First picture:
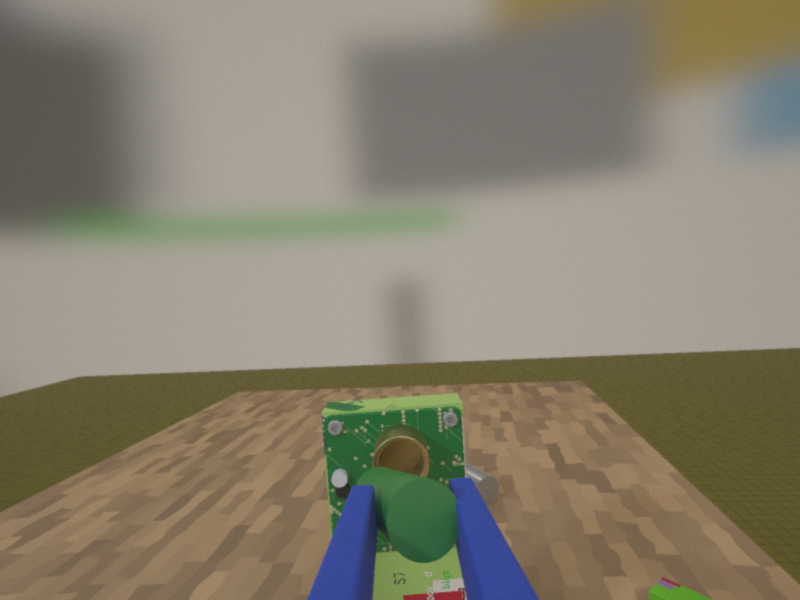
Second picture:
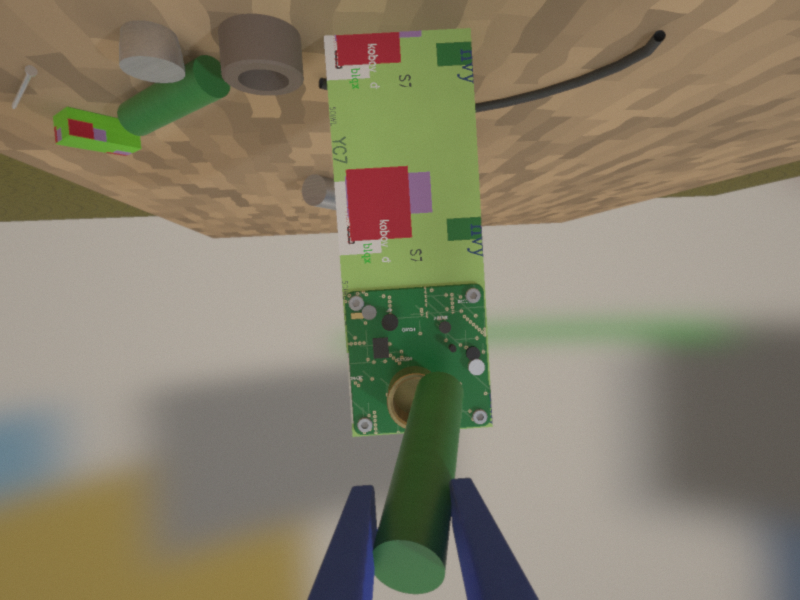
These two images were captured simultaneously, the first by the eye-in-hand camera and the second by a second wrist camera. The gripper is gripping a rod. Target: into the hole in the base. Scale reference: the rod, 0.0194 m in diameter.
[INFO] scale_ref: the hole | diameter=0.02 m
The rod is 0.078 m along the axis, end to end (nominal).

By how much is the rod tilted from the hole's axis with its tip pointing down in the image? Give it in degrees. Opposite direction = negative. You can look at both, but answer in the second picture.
-20
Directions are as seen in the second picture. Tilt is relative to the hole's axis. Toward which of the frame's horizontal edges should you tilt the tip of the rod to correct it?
Toward the bottom edge
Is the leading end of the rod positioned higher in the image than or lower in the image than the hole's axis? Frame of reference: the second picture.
higher
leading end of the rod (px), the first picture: [378, 491]
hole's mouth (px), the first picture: [401, 464]
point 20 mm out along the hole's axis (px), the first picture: [401, 485]
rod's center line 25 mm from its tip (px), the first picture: [388, 498]
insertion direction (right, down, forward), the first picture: [-0.02, -0.05, 1.00]
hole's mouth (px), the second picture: [415, 402]
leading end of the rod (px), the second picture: [439, 392]
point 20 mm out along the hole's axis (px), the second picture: [417, 416]
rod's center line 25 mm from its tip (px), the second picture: [432, 431]
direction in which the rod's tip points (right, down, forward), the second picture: [0.17, -0.39, 0.91]
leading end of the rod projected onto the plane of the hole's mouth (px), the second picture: [437, 386]
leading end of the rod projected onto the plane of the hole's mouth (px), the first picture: [379, 480]
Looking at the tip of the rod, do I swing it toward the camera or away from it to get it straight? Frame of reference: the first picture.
Toward
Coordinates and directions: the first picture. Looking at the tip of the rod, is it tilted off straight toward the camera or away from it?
Away
